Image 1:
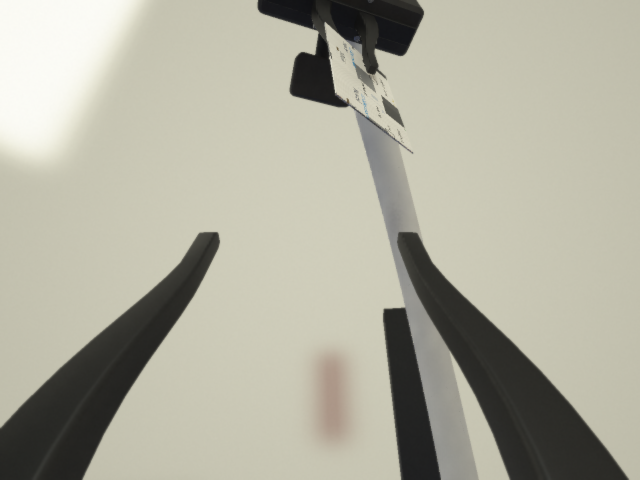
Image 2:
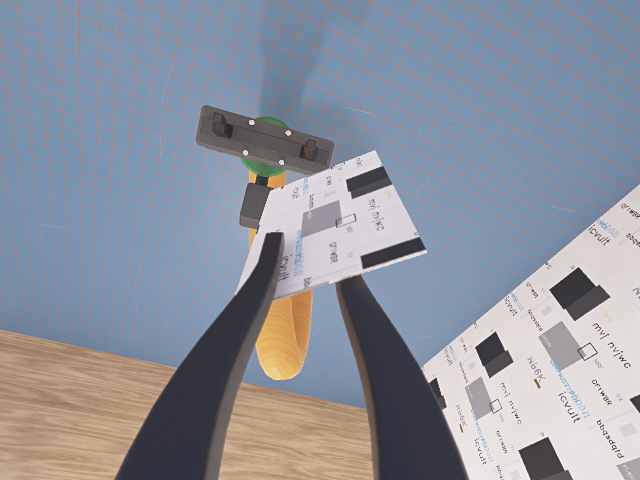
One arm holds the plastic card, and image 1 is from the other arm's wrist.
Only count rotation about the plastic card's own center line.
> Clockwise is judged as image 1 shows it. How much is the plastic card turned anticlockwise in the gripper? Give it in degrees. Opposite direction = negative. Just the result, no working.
-22
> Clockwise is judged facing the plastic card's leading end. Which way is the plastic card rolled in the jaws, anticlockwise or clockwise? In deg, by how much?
Clockwise, 22 deg
